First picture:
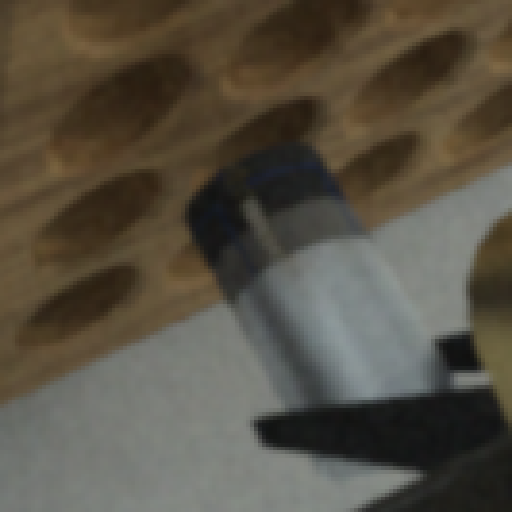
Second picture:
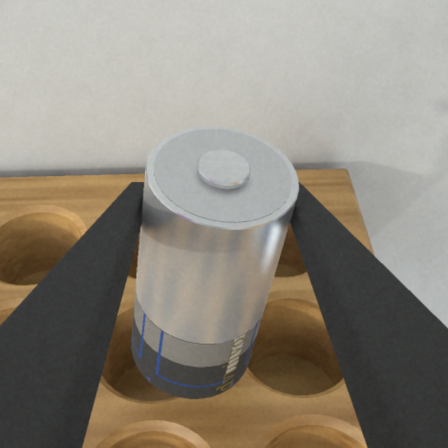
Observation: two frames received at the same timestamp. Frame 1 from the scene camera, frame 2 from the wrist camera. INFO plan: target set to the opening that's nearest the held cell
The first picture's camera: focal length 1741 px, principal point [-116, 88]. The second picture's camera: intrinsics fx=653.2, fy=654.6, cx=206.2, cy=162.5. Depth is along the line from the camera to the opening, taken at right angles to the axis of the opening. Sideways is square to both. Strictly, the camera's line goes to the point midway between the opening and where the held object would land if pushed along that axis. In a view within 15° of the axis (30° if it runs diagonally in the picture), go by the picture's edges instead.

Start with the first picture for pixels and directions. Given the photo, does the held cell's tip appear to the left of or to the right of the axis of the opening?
Left

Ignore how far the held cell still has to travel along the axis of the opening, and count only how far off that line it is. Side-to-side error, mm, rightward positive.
-5 mm

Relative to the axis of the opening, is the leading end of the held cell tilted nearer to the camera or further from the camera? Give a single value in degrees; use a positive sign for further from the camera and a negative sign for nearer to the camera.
4

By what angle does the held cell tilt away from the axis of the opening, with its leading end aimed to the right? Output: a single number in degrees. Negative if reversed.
6

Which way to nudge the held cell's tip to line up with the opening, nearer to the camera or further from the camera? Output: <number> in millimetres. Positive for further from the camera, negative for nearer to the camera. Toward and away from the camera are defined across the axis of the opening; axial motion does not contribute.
9
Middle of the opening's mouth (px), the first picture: [260, 151]
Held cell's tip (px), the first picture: [251, 187]
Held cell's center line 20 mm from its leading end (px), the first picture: [305, 283]
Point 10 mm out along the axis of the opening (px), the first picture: [291, 194]
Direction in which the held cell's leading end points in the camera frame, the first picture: [-0.34, -0.77, 0.54]
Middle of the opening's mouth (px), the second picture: [153, 344]
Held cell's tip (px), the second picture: [191, 344]
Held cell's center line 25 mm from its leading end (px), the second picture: [205, 269]
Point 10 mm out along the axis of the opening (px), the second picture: [151, 318]
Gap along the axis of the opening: 8 mm
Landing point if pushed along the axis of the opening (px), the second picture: [191, 366]
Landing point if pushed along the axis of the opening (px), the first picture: [225, 152]

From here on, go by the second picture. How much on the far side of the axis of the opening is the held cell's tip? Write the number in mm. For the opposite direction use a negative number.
-6

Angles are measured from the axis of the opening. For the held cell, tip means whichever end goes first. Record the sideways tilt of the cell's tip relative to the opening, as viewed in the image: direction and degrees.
Left, 7°
